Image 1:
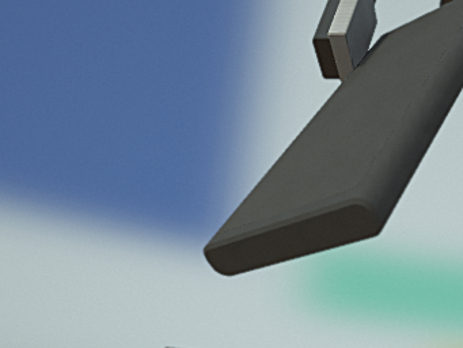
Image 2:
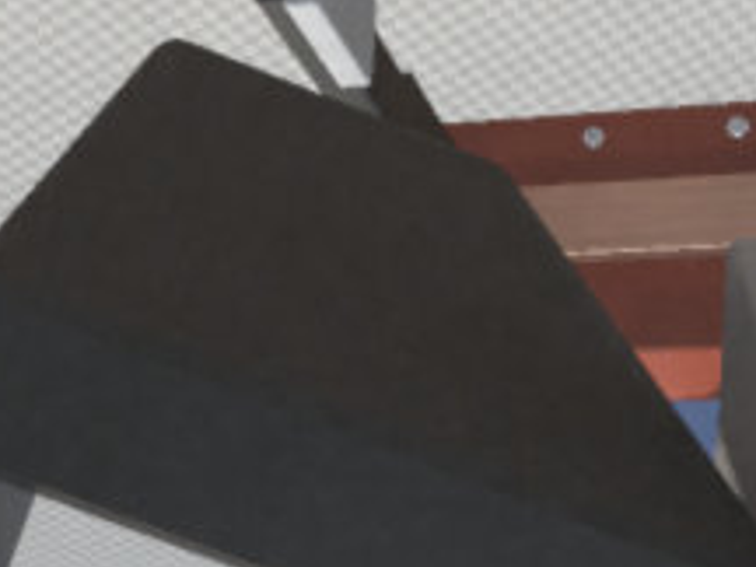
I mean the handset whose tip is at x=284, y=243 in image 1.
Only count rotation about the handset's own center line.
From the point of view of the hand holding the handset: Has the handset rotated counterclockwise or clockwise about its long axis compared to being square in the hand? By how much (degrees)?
22 degrees clockwise

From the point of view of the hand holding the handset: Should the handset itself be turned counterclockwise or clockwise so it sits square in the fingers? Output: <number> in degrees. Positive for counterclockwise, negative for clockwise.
22

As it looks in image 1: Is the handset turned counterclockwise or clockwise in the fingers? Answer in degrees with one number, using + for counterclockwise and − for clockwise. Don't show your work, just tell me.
22

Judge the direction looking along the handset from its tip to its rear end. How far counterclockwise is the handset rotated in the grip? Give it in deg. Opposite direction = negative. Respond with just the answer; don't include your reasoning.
22
